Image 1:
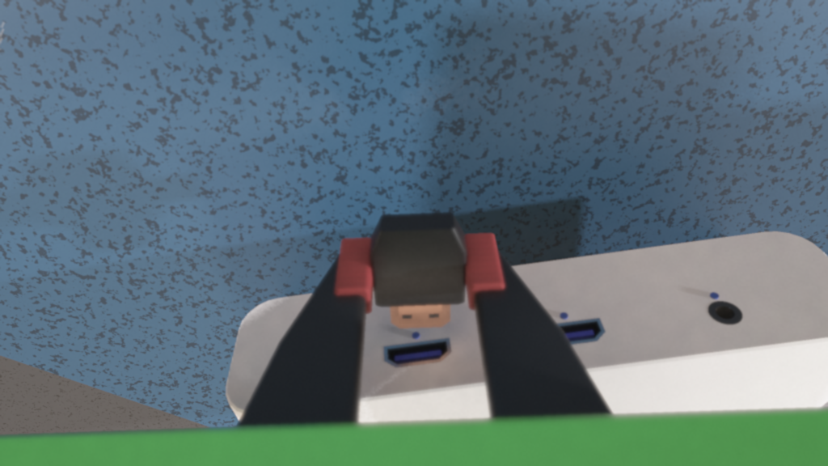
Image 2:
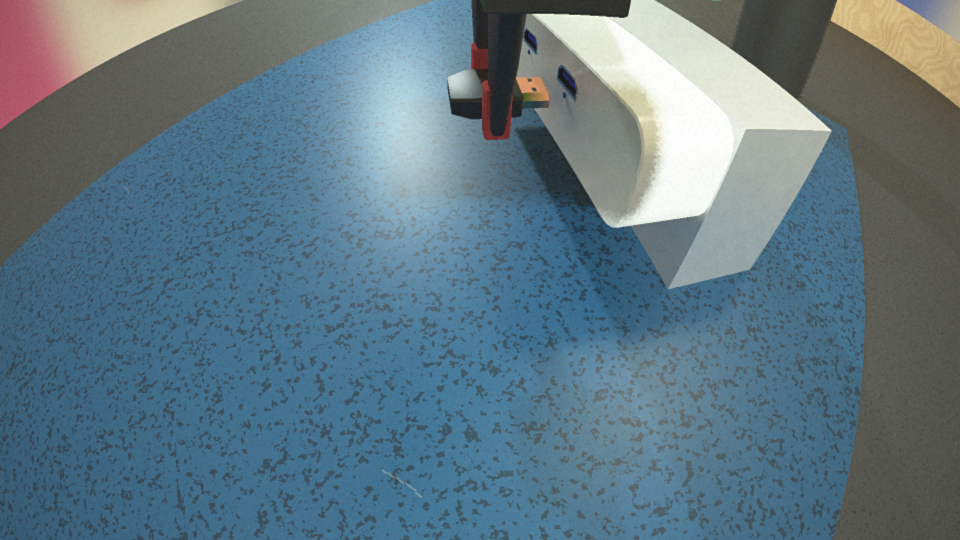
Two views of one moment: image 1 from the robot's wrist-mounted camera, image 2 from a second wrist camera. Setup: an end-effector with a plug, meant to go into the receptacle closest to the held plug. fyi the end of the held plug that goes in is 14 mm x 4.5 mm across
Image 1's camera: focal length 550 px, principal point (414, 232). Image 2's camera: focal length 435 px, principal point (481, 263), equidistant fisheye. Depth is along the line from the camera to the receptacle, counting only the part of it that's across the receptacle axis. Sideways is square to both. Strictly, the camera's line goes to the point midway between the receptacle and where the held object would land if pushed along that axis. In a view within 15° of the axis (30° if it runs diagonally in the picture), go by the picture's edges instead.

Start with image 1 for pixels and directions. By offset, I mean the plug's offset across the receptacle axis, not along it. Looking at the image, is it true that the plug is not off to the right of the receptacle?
No

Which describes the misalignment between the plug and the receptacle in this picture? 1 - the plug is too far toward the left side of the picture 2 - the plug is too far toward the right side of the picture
2

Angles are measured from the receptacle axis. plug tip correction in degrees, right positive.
5

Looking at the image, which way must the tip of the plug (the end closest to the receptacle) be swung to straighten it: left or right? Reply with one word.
right

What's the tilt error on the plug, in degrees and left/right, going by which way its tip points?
5° left

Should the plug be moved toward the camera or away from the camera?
toward the camera

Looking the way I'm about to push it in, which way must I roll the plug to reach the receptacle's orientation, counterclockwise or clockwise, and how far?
Counterclockwise, 3°.

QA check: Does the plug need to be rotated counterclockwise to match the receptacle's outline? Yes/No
Yes

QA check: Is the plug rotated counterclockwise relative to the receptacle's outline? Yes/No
No
